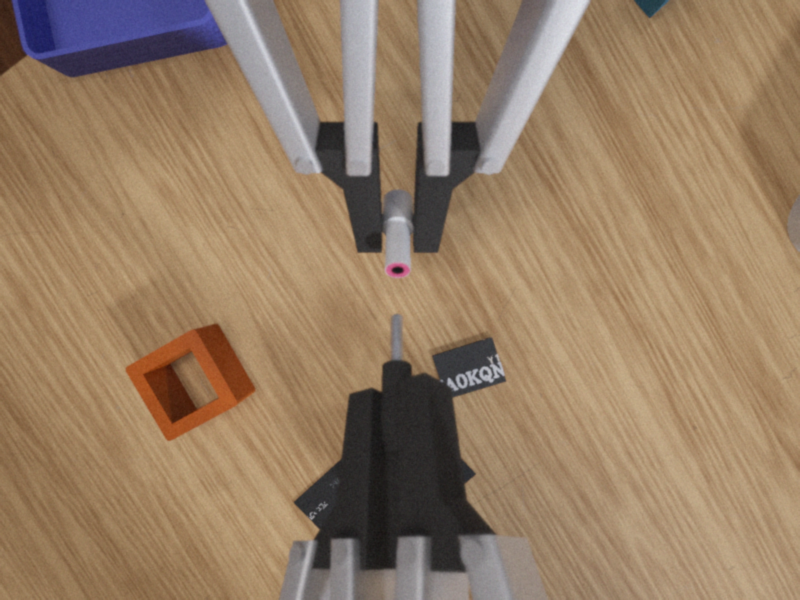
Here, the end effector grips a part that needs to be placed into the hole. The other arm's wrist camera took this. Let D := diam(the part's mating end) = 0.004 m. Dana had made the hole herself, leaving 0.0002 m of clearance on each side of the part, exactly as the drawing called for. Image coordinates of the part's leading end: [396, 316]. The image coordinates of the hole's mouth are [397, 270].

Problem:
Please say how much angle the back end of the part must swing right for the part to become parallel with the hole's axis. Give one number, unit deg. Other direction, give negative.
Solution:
0
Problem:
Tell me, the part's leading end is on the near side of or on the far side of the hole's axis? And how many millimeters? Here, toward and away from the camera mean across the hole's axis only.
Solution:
far side, 4 mm
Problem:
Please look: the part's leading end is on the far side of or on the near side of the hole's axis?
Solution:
far side
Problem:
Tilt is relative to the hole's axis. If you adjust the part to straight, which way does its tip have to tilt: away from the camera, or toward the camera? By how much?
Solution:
Toward the camera, 2 degrees
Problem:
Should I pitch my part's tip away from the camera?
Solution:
No.
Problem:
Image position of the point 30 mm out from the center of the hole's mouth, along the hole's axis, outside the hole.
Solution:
[397, 350]
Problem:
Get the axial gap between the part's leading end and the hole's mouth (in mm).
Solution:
16 mm
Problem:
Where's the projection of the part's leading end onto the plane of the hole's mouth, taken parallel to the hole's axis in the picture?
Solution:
[396, 277]
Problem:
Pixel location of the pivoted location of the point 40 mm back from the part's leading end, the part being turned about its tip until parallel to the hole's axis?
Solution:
[396, 442]
